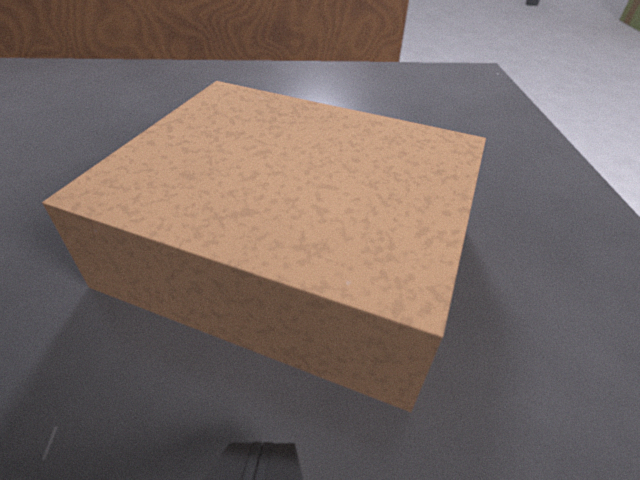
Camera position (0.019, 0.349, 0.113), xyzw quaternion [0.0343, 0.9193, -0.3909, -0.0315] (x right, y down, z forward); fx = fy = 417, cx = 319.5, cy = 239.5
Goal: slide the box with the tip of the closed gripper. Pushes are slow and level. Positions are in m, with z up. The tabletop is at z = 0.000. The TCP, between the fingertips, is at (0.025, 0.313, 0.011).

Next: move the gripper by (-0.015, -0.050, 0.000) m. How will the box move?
It slides, and turns counterclockwise by about 10° (seen from above).

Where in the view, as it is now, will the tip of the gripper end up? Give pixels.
(313, 280)

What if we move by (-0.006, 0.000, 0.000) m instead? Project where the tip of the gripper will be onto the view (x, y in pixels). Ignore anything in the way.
(288, 448)

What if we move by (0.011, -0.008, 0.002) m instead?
(214, 413)
